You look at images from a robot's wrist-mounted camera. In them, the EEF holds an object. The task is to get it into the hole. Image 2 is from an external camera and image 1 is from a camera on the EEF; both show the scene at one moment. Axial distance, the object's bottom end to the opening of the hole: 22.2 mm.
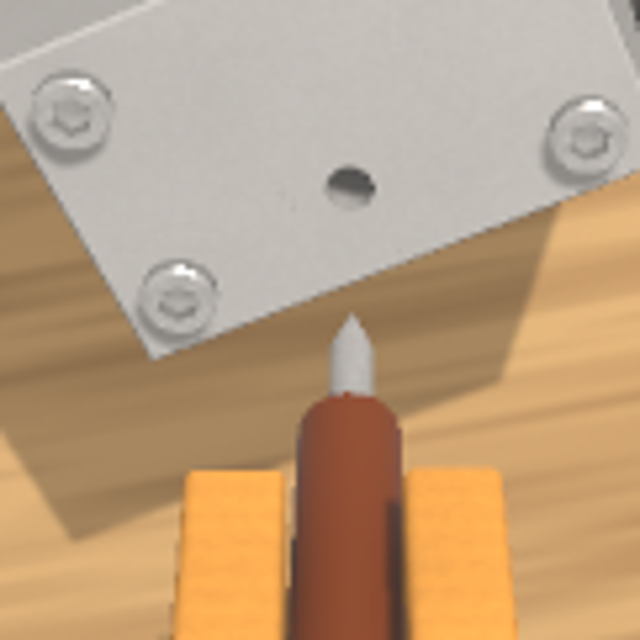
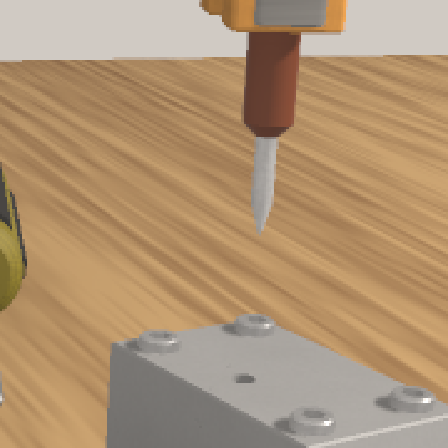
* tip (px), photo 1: (352, 318)
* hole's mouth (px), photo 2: (242, 378)
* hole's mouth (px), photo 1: (349, 188)
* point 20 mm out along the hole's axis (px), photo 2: (252, 249)
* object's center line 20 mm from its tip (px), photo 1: (349, 468)
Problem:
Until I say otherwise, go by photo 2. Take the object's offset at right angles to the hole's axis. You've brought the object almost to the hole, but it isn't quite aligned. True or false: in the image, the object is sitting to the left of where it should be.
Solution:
False
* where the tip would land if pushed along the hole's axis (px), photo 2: (247, 378)
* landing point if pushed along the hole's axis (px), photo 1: (349, 180)
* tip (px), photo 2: (259, 234)
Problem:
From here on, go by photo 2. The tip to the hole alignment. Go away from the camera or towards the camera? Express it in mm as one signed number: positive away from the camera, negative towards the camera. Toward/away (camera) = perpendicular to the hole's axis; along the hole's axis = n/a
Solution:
-0.2
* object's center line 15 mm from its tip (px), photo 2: (267, 129)
